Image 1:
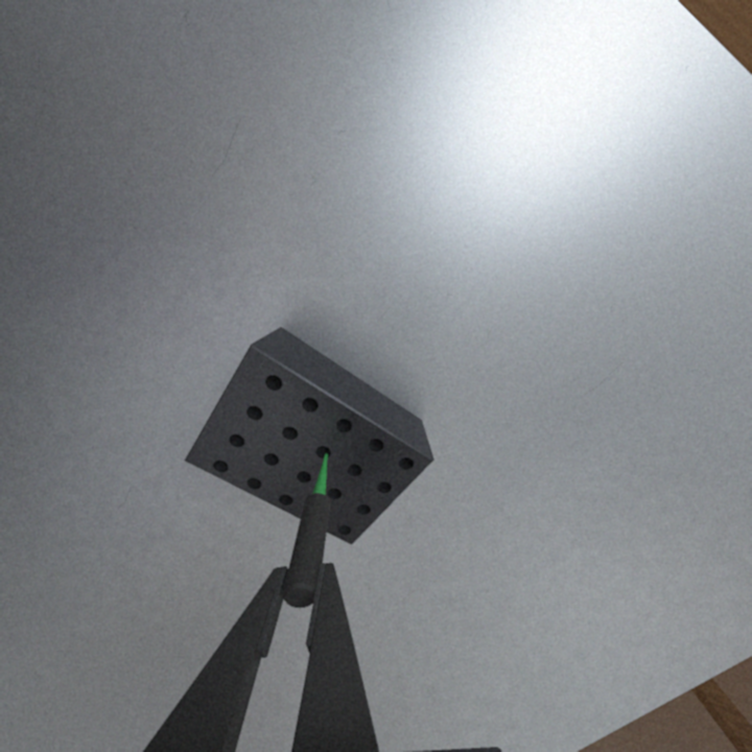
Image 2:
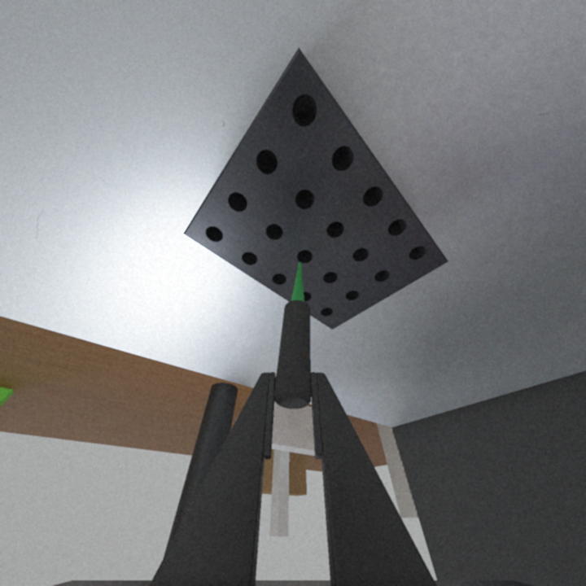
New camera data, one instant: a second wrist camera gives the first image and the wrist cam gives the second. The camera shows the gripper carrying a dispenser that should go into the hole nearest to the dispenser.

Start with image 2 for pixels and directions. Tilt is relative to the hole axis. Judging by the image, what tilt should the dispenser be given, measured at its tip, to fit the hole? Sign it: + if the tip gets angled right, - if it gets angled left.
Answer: -3°
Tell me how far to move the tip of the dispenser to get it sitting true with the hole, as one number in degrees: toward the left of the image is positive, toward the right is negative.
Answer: 3°
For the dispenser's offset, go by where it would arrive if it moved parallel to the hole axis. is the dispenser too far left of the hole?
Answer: yes
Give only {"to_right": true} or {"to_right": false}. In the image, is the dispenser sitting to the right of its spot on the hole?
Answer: {"to_right": false}
